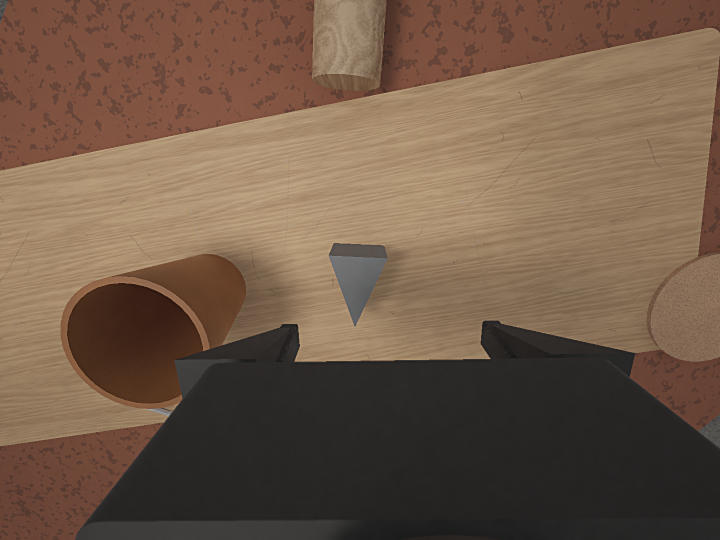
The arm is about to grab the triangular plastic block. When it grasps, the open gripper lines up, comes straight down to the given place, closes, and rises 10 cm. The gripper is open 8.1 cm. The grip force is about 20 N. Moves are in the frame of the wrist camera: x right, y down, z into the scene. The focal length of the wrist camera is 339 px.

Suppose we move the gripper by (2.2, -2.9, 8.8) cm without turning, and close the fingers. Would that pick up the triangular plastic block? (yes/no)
no
